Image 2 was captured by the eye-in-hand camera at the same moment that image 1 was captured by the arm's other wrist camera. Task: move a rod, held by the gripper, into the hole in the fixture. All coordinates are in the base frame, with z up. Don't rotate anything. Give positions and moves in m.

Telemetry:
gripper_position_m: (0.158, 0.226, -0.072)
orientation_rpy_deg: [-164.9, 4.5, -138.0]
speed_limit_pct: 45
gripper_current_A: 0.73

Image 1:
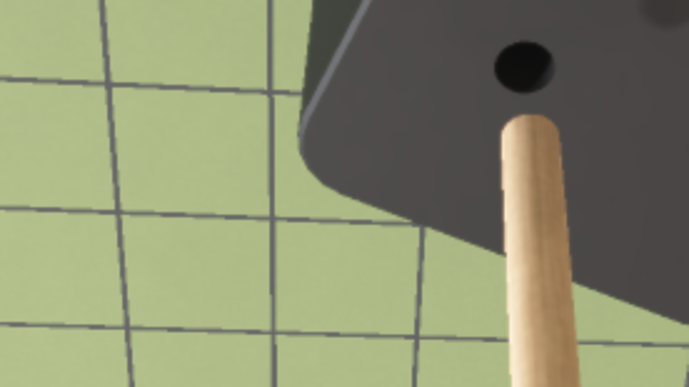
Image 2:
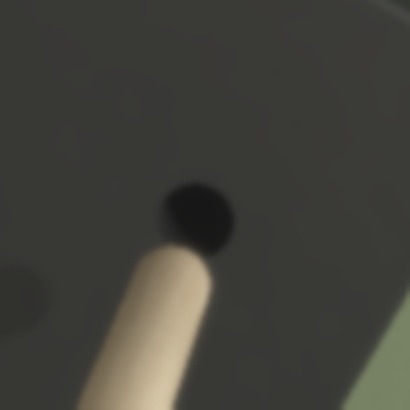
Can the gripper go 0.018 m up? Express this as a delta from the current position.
(0.000, 0.000, 0.018)
